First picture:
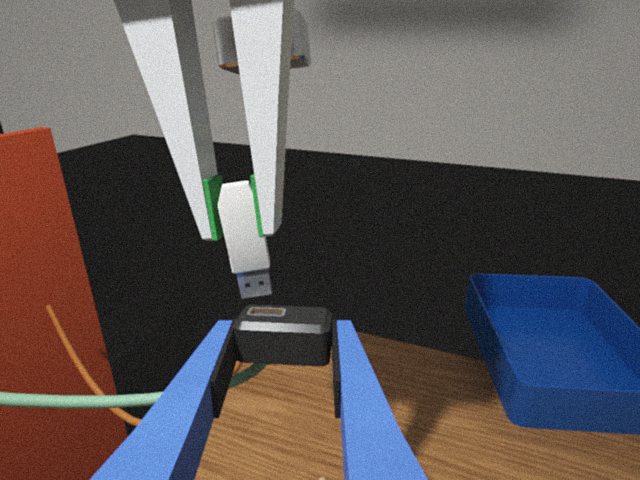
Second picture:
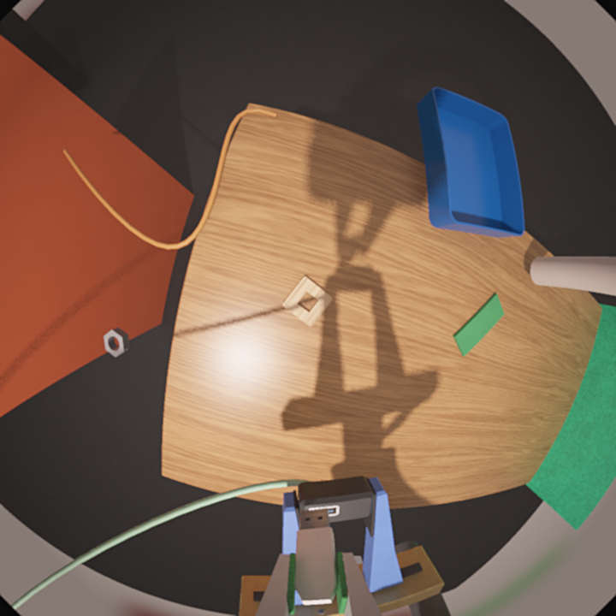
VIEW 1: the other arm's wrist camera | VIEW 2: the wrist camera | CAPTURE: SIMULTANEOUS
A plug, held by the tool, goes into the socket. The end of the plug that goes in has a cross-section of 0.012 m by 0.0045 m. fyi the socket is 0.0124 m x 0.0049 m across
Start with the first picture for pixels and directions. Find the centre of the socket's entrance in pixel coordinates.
(266, 311)
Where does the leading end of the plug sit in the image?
(257, 293)
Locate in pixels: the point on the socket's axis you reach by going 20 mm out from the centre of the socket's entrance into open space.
(264, 263)
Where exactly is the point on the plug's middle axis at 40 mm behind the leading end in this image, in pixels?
(238, 198)
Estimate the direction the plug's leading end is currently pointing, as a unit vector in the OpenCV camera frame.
[0.11, 0.91, 0.40]
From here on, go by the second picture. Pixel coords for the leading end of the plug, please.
(314, 511)
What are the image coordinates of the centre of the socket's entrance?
(323, 511)
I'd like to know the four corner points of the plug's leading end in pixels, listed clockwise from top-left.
(300, 510), (327, 507), (328, 512), (302, 515)
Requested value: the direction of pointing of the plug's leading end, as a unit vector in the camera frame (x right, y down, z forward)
[0.00, -0.15, 0.99]
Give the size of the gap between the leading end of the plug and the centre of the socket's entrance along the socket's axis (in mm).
4.8 mm
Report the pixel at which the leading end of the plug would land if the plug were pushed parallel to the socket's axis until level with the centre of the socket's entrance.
(313, 504)
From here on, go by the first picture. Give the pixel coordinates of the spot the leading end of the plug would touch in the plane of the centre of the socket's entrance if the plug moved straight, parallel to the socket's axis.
(257, 304)
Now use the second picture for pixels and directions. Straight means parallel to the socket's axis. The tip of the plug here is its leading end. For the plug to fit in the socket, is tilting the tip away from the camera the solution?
Yes
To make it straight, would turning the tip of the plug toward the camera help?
No
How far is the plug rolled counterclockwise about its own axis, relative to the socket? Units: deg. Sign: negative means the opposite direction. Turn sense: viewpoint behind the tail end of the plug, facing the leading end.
11
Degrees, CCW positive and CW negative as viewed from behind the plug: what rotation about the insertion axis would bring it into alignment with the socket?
-11°
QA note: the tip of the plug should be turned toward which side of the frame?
Left
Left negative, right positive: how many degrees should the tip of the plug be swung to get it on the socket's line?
-7°
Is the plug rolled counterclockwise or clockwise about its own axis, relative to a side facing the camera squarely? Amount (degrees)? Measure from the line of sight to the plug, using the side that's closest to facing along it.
Counterclockwise, 9 degrees
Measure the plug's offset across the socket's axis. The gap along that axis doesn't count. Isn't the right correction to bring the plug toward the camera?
No
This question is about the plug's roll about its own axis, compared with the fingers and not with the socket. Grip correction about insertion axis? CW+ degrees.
+11°
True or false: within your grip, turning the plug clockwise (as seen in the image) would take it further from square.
False
